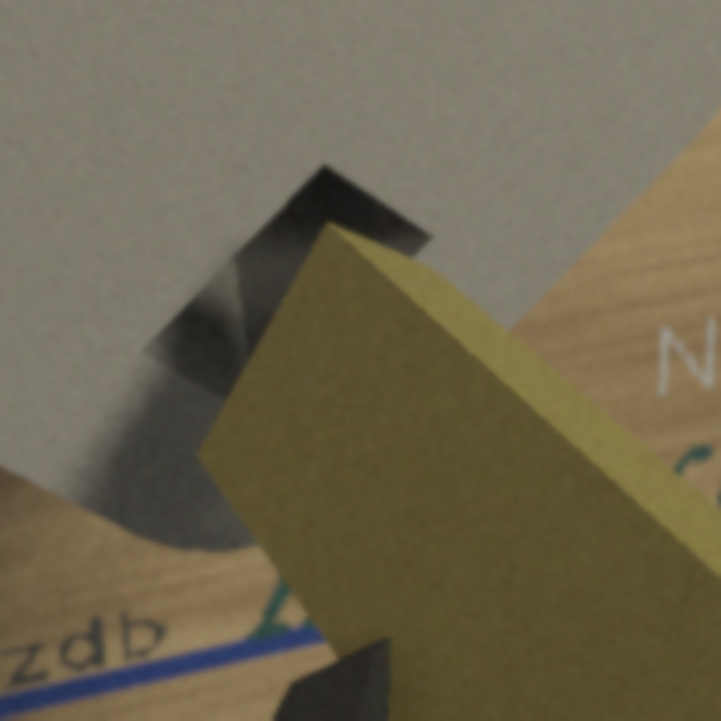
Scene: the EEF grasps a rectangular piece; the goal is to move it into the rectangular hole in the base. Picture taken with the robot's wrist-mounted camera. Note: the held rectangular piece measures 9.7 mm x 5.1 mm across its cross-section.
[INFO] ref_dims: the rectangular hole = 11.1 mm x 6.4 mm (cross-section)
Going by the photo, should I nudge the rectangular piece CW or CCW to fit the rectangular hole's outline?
Nudge it 9° CW.

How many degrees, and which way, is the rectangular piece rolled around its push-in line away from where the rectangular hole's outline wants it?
9° counterclockwise.

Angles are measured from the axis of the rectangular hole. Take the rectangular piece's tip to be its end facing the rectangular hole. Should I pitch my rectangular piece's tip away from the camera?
No.

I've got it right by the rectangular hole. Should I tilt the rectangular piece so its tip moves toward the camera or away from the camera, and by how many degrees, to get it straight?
Tip toward the camera, 12°

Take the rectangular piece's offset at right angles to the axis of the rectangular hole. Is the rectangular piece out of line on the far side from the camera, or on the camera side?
On the camera side, 2.3 mm.

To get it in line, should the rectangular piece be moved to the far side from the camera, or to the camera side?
To the far side from the camera, 2.3 mm.

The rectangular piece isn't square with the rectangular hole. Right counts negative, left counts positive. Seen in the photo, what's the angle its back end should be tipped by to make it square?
13°

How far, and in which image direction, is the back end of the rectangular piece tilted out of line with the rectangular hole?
13° to the right

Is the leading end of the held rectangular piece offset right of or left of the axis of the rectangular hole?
Right

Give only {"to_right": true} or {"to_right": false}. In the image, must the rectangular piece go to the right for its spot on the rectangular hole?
{"to_right": false}

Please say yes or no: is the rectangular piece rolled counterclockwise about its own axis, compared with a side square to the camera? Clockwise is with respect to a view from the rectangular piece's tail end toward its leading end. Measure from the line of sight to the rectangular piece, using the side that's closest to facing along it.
Yes

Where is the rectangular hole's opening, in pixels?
[290, 293]

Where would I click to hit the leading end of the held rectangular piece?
[318, 358]

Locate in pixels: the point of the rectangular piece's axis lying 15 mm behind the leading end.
[458, 510]

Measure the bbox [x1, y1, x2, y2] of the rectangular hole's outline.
[140, 162, 434, 419]

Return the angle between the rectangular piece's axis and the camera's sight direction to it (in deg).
28

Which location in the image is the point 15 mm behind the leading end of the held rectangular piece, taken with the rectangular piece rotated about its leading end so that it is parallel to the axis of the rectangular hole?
[369, 625]

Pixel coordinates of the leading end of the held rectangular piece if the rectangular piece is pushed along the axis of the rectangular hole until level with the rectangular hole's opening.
[296, 245]
